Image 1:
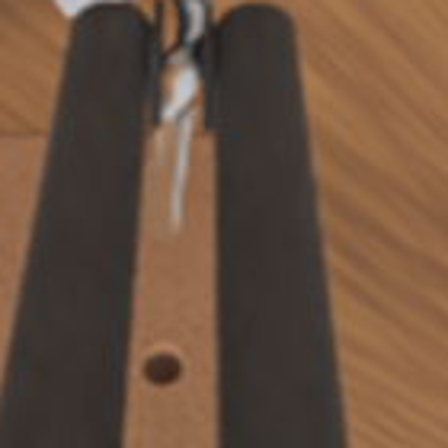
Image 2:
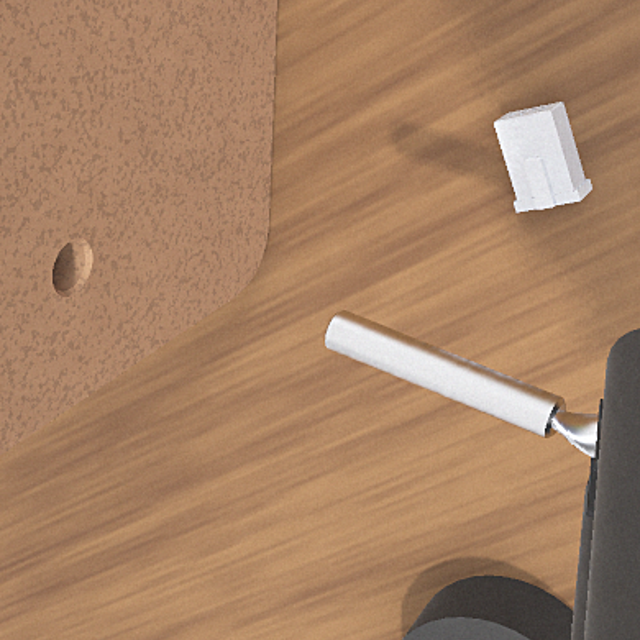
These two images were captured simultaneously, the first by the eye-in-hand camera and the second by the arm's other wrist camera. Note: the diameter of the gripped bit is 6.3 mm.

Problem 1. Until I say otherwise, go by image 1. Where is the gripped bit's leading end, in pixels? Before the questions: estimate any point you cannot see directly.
(162, 225)
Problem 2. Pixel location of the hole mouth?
(162, 364)
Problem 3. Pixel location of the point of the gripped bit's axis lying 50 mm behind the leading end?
(183, 50)
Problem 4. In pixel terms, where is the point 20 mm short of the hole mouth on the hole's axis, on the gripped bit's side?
(161, 308)
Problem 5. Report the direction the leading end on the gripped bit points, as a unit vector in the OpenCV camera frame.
[-0.11, 0.69, 0.71]
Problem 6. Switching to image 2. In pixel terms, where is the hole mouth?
(72, 267)
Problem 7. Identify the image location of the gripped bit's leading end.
(333, 328)
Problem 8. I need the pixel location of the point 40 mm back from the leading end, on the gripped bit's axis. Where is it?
(576, 426)
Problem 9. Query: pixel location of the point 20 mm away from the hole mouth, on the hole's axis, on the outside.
(192, 301)
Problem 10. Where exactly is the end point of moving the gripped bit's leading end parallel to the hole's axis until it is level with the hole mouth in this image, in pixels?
(89, 259)
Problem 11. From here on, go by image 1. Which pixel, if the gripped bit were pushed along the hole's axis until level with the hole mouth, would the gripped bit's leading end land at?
(163, 346)
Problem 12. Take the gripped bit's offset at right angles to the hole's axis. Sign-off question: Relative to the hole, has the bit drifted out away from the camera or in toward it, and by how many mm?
Out away from the camera, 3.8 mm
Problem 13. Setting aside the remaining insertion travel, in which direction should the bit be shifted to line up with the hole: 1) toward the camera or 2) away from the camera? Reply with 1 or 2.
1
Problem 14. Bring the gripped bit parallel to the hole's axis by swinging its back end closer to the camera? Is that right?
No
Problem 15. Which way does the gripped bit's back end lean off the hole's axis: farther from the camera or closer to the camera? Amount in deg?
Closer, 5.1°
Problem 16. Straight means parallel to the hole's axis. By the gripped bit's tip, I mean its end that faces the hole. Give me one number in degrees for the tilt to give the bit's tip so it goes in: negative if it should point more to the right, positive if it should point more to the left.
-3.8°
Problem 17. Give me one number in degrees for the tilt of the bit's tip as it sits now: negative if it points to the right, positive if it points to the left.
+3.8°
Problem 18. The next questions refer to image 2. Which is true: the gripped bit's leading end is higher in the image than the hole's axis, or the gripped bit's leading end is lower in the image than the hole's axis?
Higher
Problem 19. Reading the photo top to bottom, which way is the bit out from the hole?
Toward the top
